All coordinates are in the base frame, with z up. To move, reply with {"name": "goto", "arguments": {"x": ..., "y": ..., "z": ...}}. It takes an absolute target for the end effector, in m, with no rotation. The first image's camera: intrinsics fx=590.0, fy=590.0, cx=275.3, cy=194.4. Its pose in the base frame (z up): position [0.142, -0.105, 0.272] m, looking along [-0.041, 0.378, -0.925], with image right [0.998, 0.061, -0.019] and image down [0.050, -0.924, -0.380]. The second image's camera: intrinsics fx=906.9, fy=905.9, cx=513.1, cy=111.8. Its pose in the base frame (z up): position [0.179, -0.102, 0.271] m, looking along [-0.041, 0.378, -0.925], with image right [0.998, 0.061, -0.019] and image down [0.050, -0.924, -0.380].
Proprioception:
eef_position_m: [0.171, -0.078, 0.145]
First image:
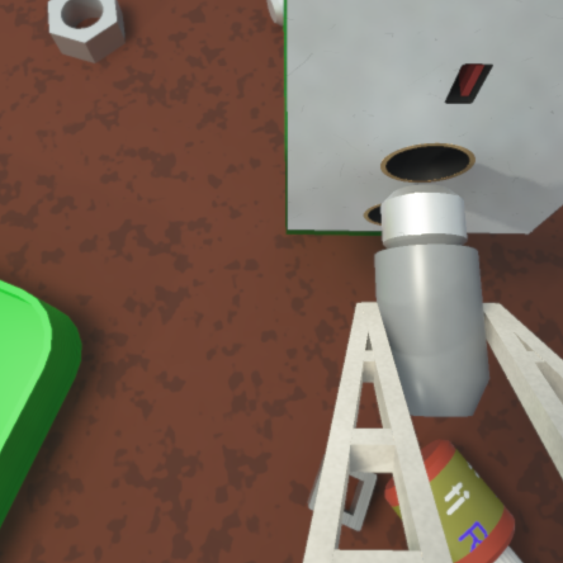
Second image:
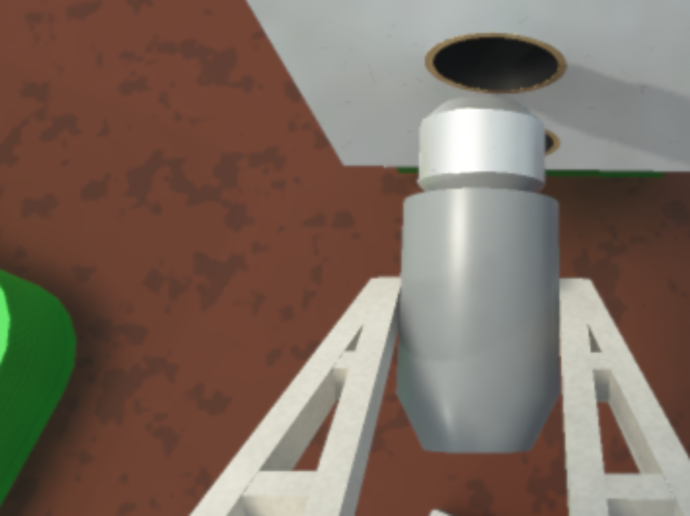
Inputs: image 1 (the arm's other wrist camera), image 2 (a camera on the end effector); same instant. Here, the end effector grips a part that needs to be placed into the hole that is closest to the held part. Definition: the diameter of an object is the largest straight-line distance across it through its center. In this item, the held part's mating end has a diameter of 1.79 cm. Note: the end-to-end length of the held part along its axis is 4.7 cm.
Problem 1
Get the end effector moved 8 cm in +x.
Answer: {"name": "goto", "arguments": {"x": 0.251, "y": -0.078, "z": 0.145}}

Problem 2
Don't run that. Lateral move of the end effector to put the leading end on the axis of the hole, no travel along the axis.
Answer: {"name": "goto", "arguments": {"x": 0.173, "y": -0.078, "z": 0.146}}
